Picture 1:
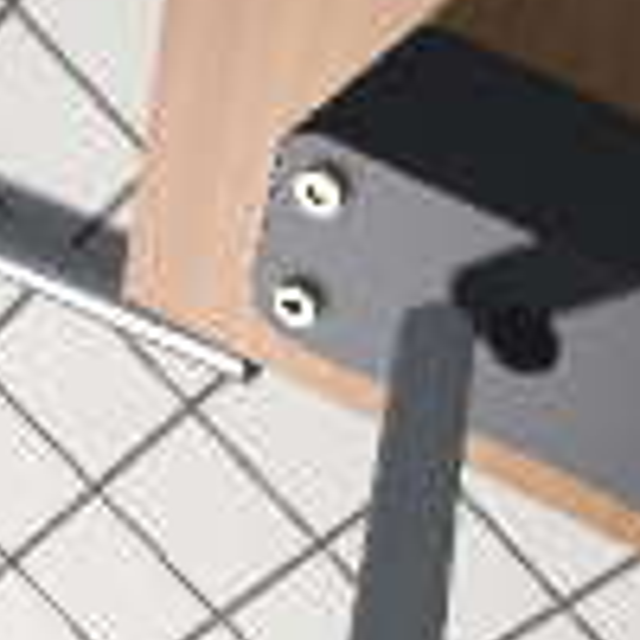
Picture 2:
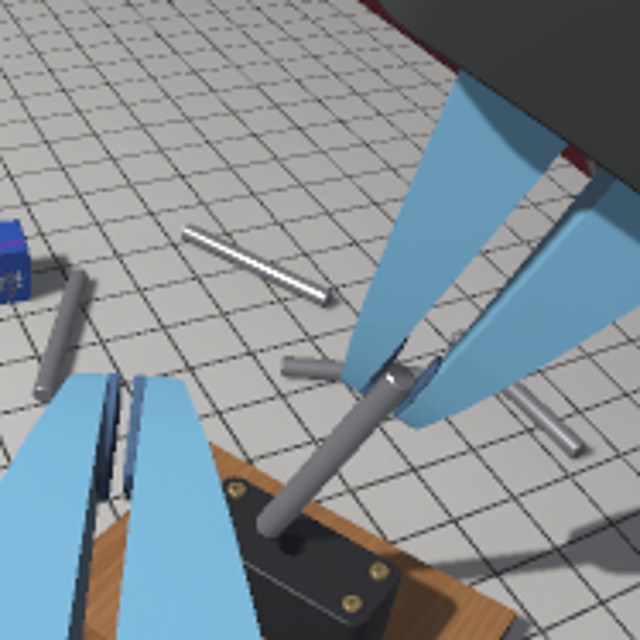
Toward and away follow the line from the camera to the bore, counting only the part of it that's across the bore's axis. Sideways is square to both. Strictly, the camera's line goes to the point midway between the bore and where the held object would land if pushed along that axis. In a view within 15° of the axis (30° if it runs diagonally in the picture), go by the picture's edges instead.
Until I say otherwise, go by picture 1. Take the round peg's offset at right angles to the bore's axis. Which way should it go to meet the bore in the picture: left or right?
Right
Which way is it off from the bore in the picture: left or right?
Left
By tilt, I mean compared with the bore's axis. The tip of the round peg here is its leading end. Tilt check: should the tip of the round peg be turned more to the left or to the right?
right
